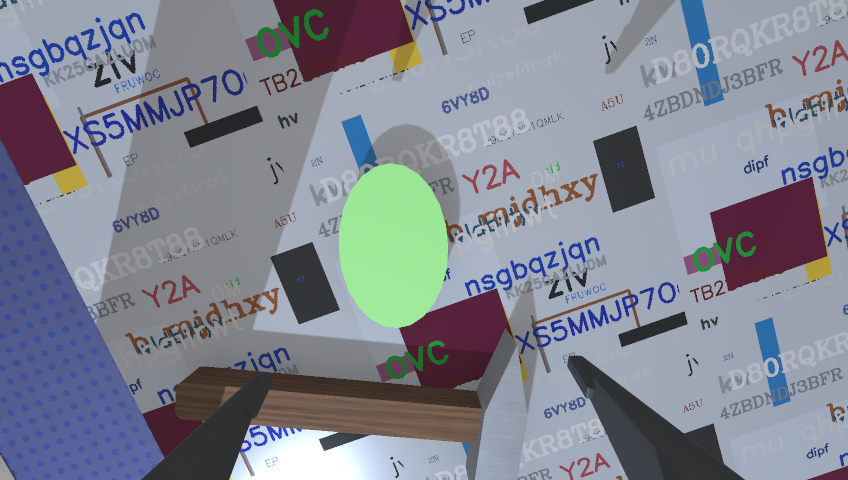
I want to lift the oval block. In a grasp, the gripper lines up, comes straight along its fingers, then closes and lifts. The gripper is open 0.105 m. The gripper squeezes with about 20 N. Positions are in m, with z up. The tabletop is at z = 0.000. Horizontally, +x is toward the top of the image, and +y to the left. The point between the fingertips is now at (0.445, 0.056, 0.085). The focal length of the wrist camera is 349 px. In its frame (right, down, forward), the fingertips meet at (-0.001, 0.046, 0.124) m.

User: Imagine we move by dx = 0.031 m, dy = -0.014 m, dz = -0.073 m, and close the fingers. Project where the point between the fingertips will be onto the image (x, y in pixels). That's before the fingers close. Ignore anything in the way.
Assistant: (442, 249)

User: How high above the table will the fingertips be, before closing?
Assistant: 0.012 m

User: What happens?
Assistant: A finger hits the oval block on the way in.
